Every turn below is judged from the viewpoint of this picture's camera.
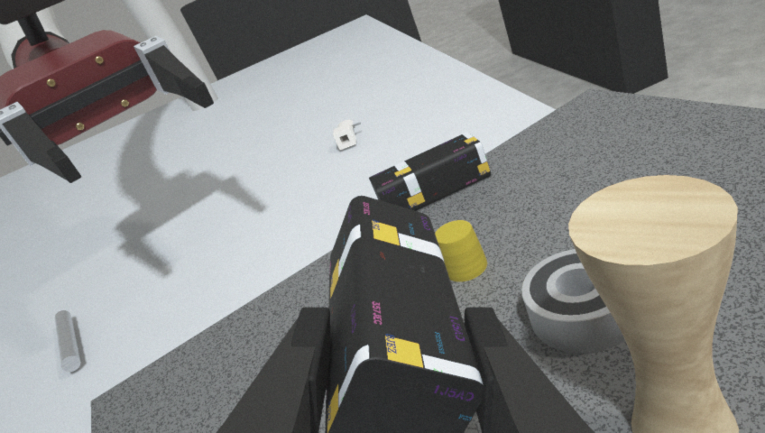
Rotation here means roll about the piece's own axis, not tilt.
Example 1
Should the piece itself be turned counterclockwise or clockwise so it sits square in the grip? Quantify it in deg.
20° counterclockwise
